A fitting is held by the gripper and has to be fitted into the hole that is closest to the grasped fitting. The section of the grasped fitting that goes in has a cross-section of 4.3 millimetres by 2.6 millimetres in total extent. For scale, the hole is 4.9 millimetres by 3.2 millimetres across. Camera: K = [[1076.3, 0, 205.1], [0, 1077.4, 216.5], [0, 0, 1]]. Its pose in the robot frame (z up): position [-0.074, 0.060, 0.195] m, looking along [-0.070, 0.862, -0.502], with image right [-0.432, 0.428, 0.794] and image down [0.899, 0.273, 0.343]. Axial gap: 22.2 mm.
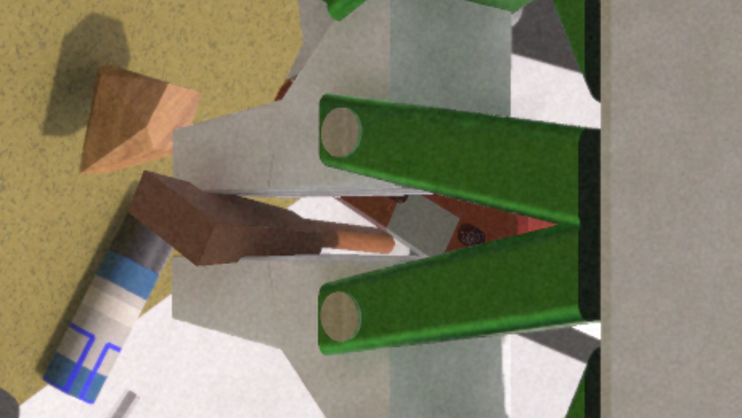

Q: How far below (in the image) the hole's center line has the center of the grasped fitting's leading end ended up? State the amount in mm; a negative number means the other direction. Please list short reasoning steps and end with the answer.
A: Tip at (382, 240), hole at (471, 236)
Gap along the axis ≈ 22.2 mm
Pushed straight in, it lands at (480, 243)
Its miss has a component of 6.4 px down in the image
Scale that way ≈ 7.04 px/mm
Offset = 6.4 / 7.04 = 0.9 mm
=> 0.9

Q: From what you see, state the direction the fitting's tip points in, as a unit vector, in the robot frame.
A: [-0.28, 0.93, 0.24]

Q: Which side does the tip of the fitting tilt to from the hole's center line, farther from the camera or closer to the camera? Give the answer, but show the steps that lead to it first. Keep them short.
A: Tip at (382, 240)
30 mm back along its center line: (216, 222)
If it were straight, that would be at (210, 236)
The difference has a component of 5.7 px closer to the camera
At about 6.27 px/mm, that's 5.7 / 6.27 = 0.9 mm
Its rear end leans asin(0.9 / 30) = 2° that way, so its tip points farther from the camera
=> Farther

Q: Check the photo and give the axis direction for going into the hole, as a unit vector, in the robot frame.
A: [-0.34, 0.91, 0.26]

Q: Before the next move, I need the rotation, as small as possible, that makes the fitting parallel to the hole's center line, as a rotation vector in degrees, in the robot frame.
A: [1, -1, 3]

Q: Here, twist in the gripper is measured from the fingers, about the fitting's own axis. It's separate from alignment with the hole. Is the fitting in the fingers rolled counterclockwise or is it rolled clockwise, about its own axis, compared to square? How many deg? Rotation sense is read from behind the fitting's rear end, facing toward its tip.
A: Clockwise, 27°

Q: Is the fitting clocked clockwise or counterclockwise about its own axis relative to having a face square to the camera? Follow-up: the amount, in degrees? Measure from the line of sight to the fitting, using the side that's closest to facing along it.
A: Clockwise, 22°

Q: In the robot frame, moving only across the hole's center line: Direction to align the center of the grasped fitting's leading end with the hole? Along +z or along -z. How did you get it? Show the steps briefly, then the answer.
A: Move down in the image ≈ -0.9 mm, along [0.91, 0.25, 0.33]
Move farther from the camera ≈ 1.5 mm, along [0.23, 0.34, -0.91]
z: -0.9 × 0.33 + 1.5 × -0.91 = -1.7 mm
=> -z

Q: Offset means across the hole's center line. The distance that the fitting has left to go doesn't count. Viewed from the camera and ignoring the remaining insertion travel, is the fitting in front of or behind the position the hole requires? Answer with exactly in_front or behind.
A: in_front

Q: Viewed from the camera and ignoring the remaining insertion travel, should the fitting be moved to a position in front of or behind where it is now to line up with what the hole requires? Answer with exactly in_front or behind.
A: behind

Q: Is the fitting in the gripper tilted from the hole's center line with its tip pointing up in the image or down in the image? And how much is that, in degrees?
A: Down, 3°

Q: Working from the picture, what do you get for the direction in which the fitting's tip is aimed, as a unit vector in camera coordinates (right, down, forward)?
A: [0.71, 0.08, 0.70]

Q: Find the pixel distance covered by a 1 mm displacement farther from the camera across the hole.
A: 6.0

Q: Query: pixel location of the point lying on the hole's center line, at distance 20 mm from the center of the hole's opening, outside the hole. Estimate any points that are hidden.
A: (383, 233)
